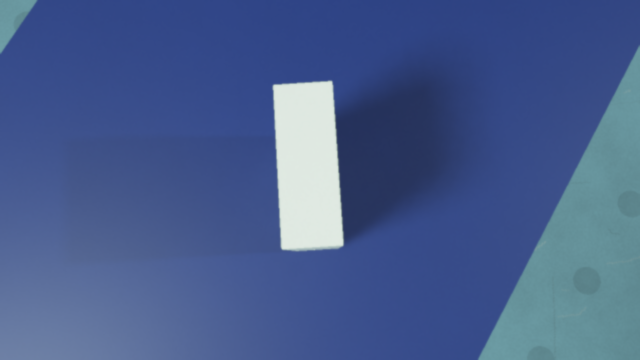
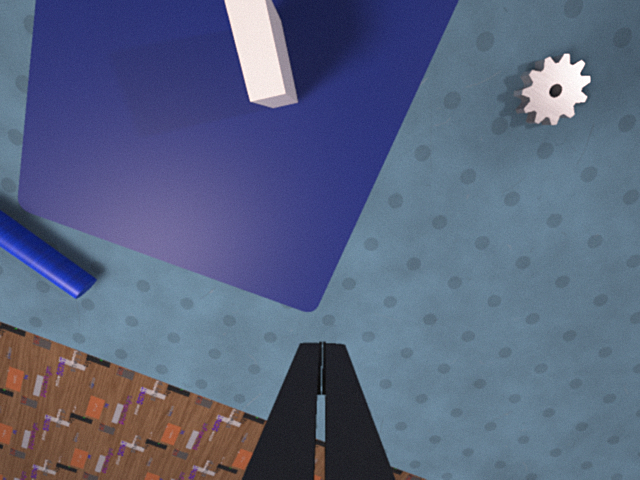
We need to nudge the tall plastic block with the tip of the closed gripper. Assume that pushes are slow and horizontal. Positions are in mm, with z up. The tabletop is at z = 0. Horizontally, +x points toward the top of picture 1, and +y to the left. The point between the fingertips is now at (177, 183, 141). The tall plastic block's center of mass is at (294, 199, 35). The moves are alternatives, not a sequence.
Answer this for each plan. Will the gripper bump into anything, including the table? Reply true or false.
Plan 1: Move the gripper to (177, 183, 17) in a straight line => false
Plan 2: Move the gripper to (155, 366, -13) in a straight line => true
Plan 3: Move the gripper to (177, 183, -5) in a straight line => true
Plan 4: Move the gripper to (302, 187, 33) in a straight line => true
